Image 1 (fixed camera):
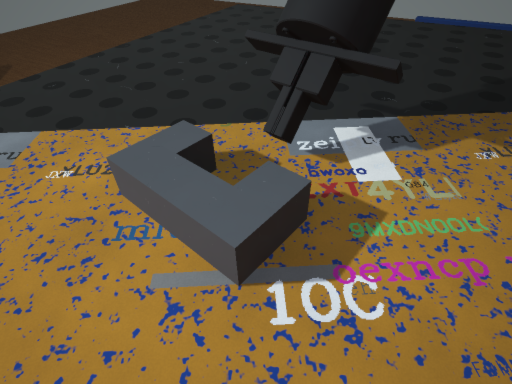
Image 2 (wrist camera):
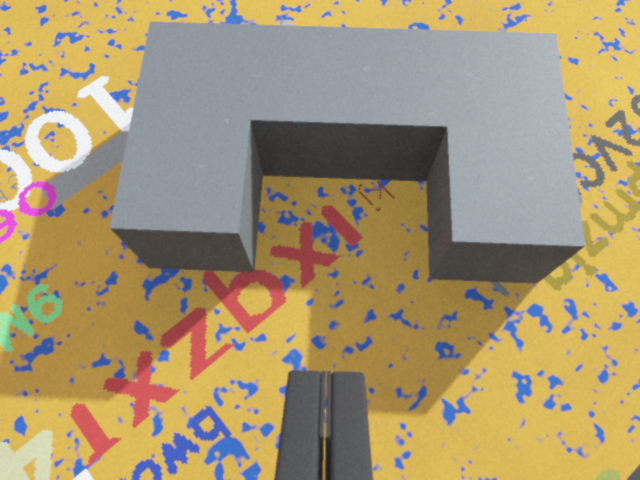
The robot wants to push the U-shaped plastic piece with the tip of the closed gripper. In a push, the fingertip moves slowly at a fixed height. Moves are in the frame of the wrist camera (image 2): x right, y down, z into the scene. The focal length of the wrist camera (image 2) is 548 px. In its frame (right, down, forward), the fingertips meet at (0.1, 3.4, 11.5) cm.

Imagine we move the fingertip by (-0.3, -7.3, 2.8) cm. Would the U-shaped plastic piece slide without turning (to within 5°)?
No.
